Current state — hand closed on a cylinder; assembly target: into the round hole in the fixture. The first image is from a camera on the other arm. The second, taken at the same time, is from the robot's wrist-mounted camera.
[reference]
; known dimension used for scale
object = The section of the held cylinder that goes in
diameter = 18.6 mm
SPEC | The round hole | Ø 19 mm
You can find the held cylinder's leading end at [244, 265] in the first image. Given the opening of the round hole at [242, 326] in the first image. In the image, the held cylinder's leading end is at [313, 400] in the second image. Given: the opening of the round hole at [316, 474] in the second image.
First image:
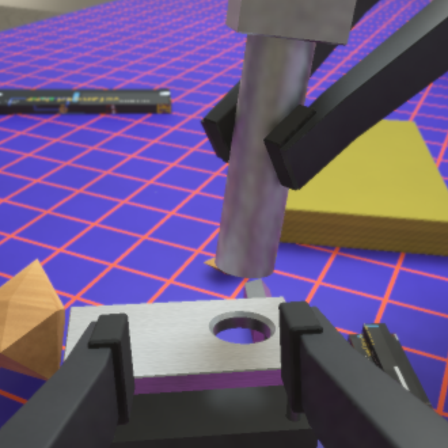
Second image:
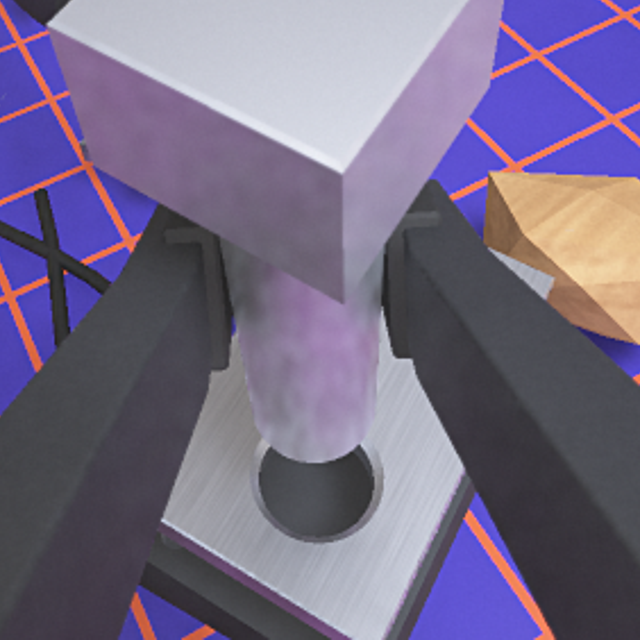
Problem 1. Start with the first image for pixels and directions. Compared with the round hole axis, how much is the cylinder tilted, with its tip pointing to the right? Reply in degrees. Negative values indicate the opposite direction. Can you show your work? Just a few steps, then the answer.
Tip at [244, 265]
50 mm back along its center line: [270, 102]
If it were straight, that would be at [250, 101]
The difference has a component of 20.4 px to the right
At about 3.6 px/mm, that's 20.4 / 3.6 = 5.7 mm
Its rear end leans asin(5.7 / 50) = 7° that way, so its tip points to the left
Answer: -7

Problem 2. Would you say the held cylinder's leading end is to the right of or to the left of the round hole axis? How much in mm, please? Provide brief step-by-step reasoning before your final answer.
Tip at [244, 265], round hole at [242, 326]
Gap along the axis ≈ 22.8 mm
Pushed straight in, it lands at [241, 329]
Its miss has a component of 0.2 px to the left
Scale that way ≈ 3.08 px/mm
Offset = 0.2 / 3.08 = 0.1 mm
Answer: Left, 0.1 mm

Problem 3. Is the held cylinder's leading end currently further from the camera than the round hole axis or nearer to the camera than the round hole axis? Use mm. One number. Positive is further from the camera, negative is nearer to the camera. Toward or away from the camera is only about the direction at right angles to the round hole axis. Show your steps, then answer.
The first image: tip at [244, 265], round hole at [242, 326]
The second image: tip at [313, 400], round hole at [316, 474]
Let g be the gap along the axis, d the offset away from the first image's camera, and s the offset to the right in the first image
s ≈ -0.1 mm
In the first image it looks 18.9 mm out along the axis: 0.87 g + 0.49 d = 18.9
In the second image it looks -1.7 mm across the axis (right is positive): 0.82 d - 0.57 s = -1.7
Solving: g = 22.9 mm, d = -2.1 mm
Answer: -2.1

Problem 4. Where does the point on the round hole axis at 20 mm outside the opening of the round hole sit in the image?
[244, 271]

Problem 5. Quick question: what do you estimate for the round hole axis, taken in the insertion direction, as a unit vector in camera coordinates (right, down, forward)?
[0.00, 0.92, 0.39]

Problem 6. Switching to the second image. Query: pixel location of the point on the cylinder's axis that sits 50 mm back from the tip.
[301, 224]

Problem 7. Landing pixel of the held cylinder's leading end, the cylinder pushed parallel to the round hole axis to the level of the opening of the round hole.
[307, 466]

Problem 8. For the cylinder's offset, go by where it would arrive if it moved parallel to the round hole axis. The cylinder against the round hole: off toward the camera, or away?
away

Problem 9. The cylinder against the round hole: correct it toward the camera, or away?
toward the camera

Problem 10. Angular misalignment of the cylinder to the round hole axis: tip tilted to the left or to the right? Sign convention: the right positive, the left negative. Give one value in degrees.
+3
